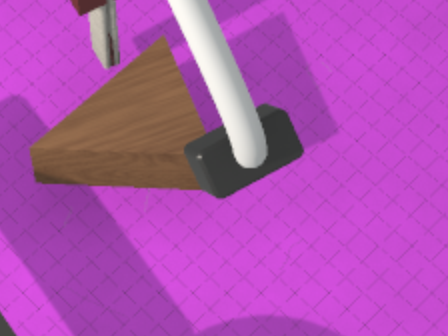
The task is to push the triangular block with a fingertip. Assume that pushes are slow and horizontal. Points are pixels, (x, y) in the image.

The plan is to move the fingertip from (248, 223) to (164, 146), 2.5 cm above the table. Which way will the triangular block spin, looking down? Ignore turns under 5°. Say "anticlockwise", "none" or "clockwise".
anticlockwise
